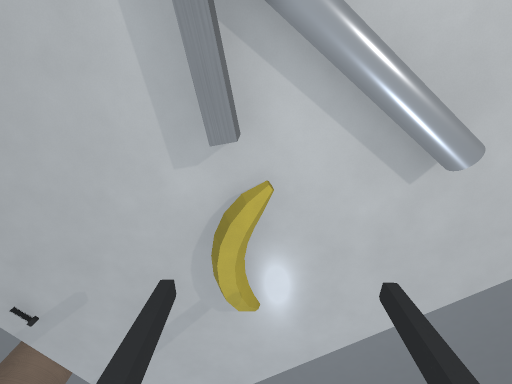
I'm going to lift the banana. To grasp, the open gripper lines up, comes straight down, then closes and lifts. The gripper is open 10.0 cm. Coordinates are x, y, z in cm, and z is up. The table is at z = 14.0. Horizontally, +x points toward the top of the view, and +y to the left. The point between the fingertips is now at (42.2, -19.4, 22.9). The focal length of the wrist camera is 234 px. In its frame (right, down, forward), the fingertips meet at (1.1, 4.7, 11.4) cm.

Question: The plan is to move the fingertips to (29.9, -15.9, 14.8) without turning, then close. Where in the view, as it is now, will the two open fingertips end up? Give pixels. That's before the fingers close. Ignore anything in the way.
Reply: (183, 318) and (281, 319)

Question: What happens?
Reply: The fingers miss it, and close on air.

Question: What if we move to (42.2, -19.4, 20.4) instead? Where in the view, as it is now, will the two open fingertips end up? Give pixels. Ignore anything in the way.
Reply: (189, 254) and (360, 256)

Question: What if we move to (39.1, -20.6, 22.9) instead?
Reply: (204, 330) and (390, 333)

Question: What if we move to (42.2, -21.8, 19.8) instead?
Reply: (231, 248) and (396, 250)

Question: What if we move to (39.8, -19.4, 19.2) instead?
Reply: (198, 272) and (346, 274)

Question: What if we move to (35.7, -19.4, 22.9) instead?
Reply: (190, 369) and (357, 372)

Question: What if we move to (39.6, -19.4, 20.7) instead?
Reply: (192, 292) and (354, 294)

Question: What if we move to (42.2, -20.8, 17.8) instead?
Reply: (220, 230) and (366, 232)

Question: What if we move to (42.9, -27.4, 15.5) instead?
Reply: (309, 206) and (441, 208)
